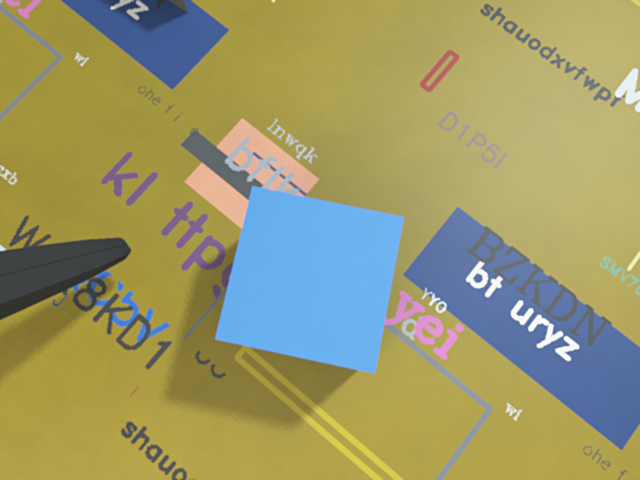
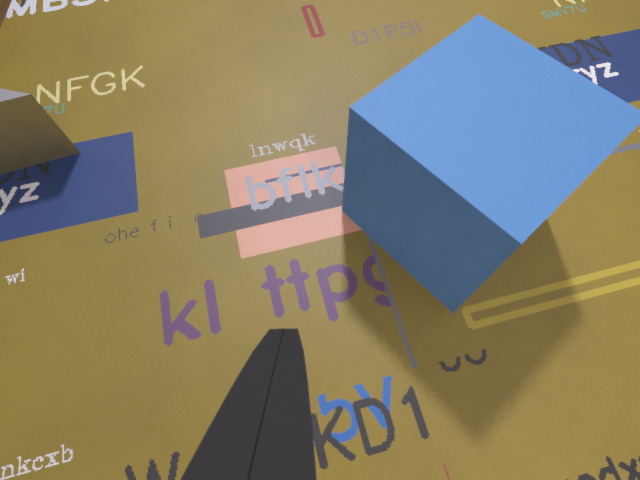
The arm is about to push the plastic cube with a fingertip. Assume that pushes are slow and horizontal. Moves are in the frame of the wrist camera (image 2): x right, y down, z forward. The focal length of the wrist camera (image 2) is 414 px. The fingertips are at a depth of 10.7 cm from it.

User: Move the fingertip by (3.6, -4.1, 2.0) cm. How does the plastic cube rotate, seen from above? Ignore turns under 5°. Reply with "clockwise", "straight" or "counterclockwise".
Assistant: clockwise

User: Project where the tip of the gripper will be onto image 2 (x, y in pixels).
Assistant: (407, 185)

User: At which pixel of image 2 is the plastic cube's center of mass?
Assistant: (465, 172)
